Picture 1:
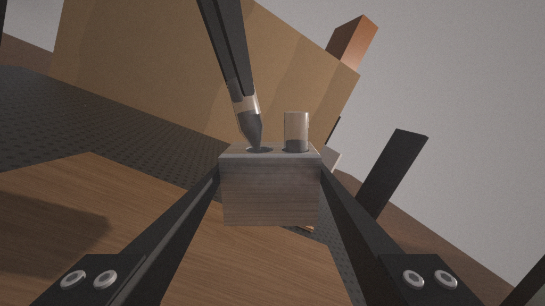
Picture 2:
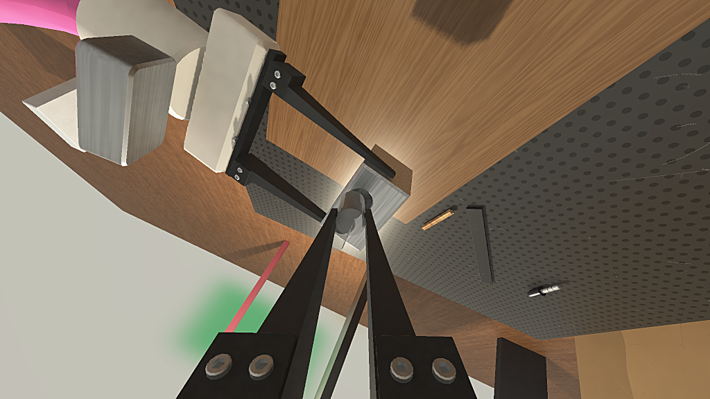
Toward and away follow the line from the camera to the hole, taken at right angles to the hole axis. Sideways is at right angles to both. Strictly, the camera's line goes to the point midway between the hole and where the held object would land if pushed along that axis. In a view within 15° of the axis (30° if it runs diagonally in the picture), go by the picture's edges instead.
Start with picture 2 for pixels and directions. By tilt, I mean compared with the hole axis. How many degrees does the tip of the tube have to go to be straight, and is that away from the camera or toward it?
12°, toward the camera
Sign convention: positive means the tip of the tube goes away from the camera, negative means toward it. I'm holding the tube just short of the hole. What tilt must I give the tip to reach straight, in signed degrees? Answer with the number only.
-12
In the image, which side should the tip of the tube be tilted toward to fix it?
Right
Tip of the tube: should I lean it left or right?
Right.
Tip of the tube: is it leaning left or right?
Left.
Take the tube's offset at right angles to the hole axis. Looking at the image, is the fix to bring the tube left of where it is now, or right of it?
The fix is to bring it right.
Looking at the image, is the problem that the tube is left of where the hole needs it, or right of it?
It's left of it.
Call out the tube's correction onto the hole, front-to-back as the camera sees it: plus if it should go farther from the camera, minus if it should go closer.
+1.8 mm
